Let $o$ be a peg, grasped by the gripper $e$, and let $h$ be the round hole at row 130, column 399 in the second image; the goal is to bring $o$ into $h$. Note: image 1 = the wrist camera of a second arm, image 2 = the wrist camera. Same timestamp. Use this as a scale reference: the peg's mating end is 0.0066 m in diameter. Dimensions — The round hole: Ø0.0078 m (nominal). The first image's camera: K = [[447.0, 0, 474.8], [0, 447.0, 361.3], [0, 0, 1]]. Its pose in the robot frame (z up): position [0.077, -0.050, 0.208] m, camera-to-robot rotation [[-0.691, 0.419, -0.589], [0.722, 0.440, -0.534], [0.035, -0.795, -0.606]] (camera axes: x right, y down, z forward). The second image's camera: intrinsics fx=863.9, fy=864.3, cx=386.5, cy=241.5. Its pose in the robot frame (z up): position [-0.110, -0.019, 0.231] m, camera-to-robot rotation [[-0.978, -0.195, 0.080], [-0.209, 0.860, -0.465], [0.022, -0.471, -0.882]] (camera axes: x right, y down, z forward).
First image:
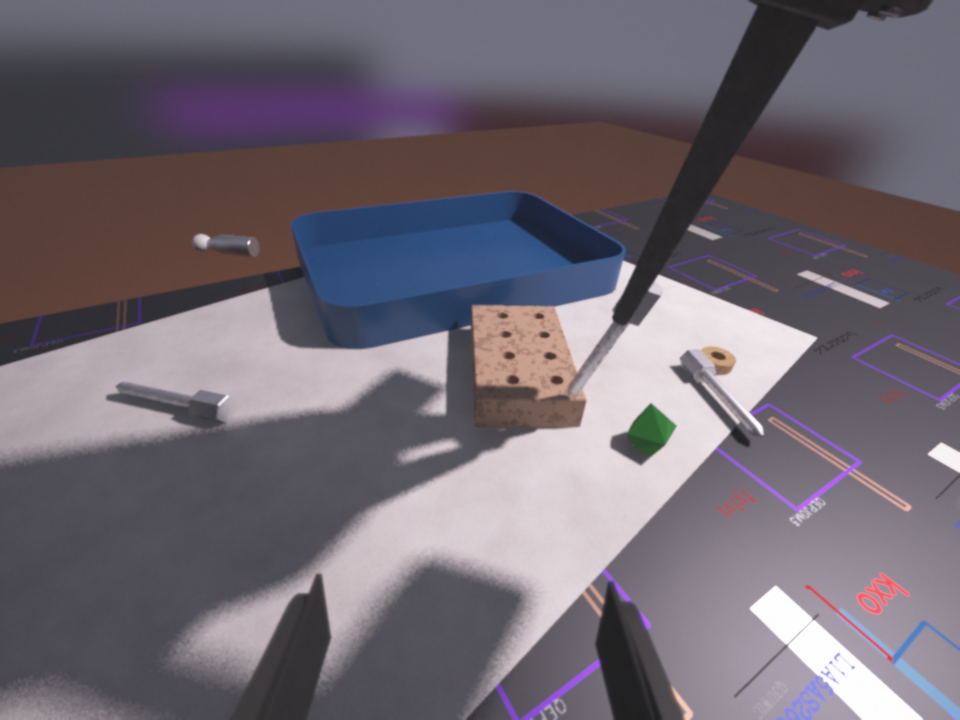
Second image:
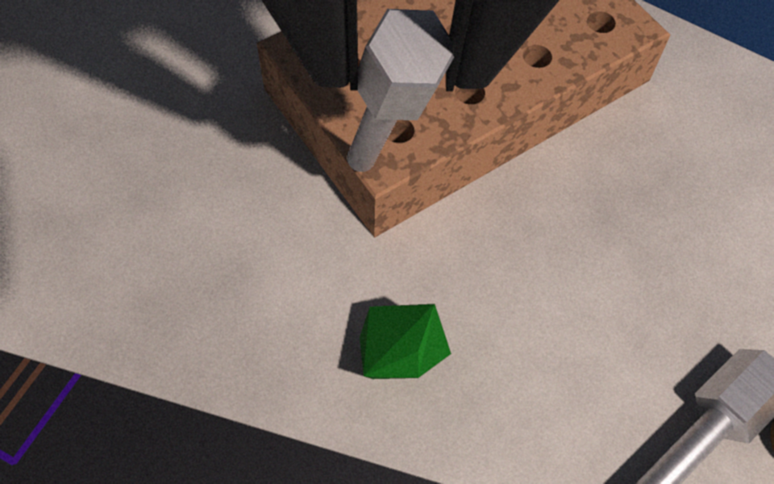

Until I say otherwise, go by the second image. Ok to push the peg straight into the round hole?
Not yet. Swing the peg's upper end 8 degrees to the left and 17 degrees further from the camera, pivoting on its tip. Shift the peg 9 mm to the right and 11 mm further from the camera. Then slide it straight in.
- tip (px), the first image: [569, 394]
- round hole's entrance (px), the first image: [556, 379]
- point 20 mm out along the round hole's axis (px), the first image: [562, 349]
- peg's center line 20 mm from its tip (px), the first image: [589, 366]
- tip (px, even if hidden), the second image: [359, 162]
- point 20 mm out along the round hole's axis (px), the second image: [402, 78]
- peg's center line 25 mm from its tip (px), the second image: [374, 130]
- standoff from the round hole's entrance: 2 mm
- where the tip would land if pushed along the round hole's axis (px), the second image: [359, 168]
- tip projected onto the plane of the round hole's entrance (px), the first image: [569, 397]
